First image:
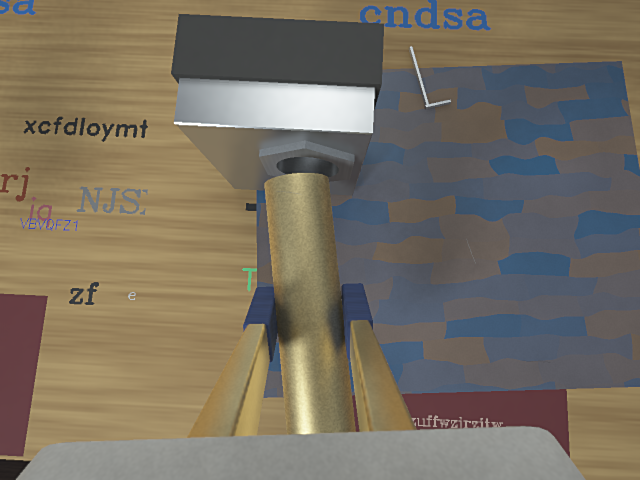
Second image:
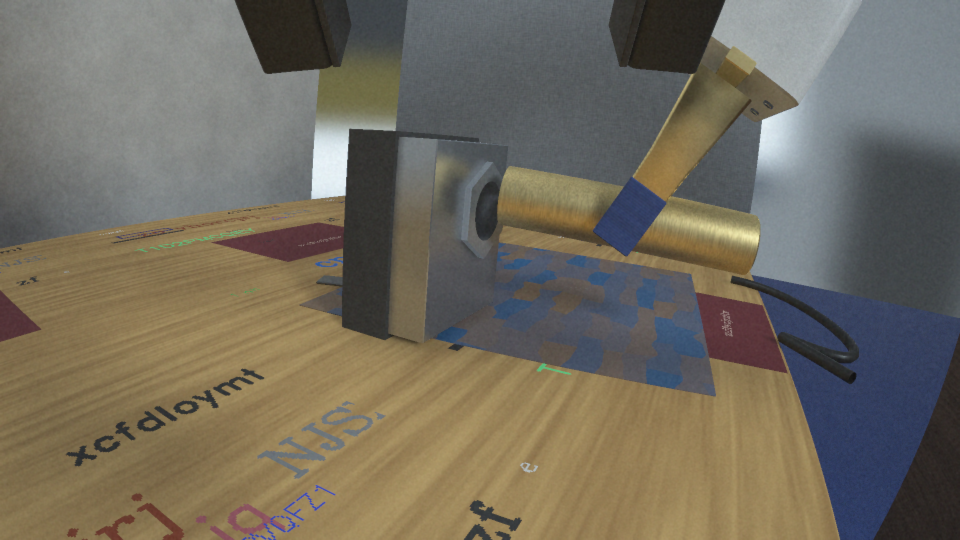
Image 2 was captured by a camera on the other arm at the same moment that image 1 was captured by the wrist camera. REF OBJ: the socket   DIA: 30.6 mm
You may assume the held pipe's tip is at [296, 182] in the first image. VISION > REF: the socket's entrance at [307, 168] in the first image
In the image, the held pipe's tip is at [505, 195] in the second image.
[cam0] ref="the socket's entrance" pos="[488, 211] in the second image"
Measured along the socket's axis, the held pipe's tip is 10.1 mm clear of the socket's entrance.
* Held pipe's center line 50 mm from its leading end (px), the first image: [307, 292]
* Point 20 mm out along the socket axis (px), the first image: [304, 208]
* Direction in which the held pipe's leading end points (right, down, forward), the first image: [-0.10, -0.99, 0.08]
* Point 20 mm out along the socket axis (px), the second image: [525, 216]
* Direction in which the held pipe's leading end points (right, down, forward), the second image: [-0.95, -0.20, 0.23]
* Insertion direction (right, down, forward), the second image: [-0.90, -0.18, 0.39]
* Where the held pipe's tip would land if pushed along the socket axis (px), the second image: [487, 192]
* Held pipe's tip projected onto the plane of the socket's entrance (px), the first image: [298, 161]
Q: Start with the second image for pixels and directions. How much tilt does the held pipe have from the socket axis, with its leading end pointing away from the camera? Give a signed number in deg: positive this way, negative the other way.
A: -10
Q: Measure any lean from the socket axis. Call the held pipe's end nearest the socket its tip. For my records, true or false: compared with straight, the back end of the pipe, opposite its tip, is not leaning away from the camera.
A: False
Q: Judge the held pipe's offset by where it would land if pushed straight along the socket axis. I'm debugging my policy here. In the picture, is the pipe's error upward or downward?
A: Upward
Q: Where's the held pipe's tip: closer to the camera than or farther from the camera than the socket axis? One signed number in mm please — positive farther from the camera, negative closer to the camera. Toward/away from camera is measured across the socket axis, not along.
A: -5.1
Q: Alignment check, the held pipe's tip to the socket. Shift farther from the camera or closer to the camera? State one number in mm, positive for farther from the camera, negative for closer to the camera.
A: +5.1
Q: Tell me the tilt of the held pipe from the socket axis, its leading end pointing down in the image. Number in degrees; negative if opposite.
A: -2
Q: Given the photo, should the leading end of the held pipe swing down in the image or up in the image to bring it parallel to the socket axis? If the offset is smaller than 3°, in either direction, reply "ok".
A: ok
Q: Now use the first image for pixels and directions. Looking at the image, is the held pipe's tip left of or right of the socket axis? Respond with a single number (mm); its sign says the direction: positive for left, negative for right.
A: +4.7
